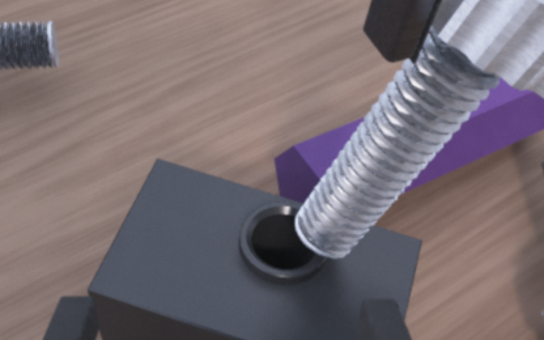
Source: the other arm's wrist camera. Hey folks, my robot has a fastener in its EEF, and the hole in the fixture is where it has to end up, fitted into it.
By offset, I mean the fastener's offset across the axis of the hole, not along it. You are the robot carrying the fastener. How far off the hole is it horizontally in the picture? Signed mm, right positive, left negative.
+10.4 mm
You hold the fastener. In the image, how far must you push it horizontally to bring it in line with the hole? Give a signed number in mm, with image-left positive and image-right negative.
+10.4 mm
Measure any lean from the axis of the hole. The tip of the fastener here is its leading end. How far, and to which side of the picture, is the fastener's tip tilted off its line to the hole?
15° to the left
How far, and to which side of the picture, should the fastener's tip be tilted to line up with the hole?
15° to the right
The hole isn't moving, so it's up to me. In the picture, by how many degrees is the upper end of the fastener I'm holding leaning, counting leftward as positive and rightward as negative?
-15°
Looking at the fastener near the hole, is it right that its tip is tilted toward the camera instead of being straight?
Yes
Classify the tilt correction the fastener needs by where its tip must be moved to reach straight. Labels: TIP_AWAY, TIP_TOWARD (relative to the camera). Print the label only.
TIP_AWAY
